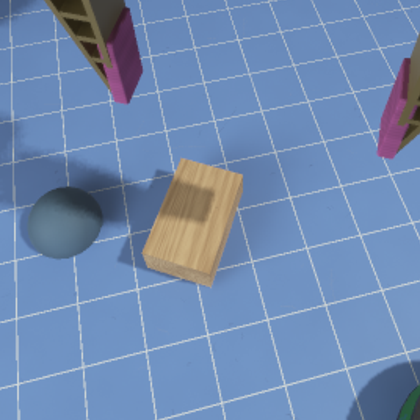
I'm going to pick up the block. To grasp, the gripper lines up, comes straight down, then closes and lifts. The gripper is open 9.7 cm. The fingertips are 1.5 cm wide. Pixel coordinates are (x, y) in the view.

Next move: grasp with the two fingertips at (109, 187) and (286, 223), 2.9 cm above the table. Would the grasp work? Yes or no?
No
